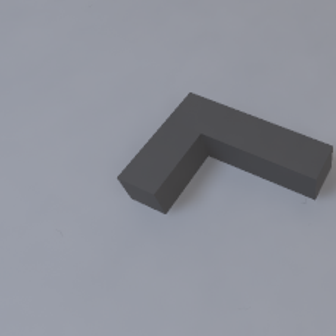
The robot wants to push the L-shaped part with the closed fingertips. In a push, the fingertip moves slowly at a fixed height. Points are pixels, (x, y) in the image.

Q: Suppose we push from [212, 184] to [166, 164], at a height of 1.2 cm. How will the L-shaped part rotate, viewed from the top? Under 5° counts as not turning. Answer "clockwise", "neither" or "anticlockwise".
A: clockwise
